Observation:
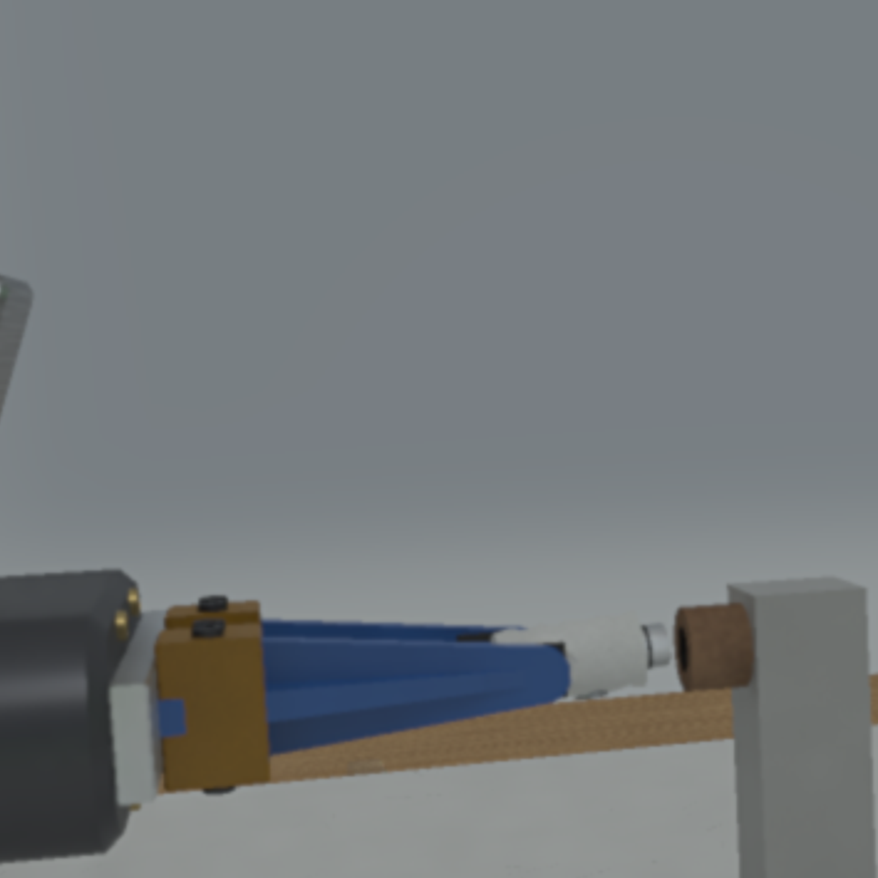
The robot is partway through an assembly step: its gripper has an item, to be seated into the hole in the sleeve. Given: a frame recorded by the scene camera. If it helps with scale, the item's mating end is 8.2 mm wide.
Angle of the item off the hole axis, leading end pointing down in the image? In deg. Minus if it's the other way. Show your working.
Leading end at (664, 644)
10 mm back along its center line: (612, 652)
If it were straight, that would be at (612, 648)
The difference has a component of 4.2 px down in the image
At about 5.42 px/mm, that's 4.2 / 5.42 = 0.8 mm
Its rear end leans asin(0.8 / 10) = 5° that way, so its leading end points up in the image
=> -5
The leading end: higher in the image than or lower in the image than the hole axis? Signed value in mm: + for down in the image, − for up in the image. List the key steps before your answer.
Leading end at (664, 644), hole at (682, 649)
Gap along the axis ≈ 4.1 mm
Pushed straight in, it lands at (686, 642)
Its miss has a component of 6.6 px up in the image
Scale that way ≈ 5.35 px/mm
Offset = 6.6 / 5.35 = 1.2 mm
=> -1.2
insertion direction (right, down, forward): [0.98, -0.07, 0.21]
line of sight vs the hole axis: 78°
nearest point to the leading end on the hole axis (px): (661, 651)
